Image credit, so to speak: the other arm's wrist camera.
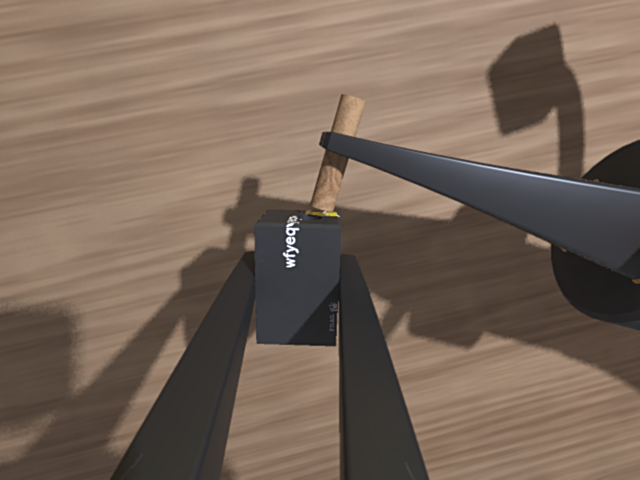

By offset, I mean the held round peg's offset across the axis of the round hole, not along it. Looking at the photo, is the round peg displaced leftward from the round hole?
No
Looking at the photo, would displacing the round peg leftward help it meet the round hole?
Yes
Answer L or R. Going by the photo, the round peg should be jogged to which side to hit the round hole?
L
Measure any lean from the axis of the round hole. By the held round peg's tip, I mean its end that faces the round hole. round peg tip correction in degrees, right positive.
15
